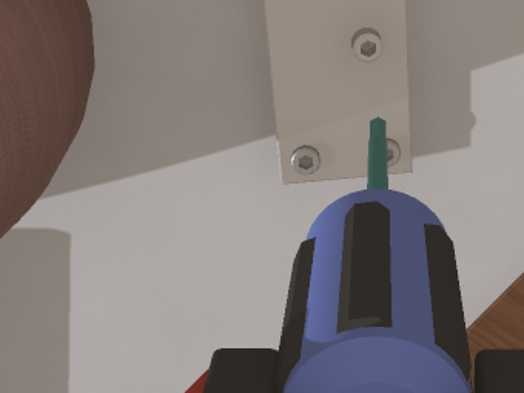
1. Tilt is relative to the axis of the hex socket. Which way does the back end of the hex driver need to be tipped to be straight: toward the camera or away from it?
The back end needs to be tipped away from the camera.

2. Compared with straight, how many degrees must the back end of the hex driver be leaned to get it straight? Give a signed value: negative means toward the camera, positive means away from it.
+8°

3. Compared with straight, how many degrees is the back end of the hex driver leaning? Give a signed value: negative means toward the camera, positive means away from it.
-8°

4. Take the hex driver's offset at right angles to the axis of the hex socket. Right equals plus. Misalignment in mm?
-2.1 mm

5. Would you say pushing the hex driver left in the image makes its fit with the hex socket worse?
Yes

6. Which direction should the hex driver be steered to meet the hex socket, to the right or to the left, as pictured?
It should be steered to the right.

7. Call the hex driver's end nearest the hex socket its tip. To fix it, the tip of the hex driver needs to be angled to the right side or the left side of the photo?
It needs to be angled to the left side.

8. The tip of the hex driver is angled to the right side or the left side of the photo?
It is angled to the right side.

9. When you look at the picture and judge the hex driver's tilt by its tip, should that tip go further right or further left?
The tip should go further left.
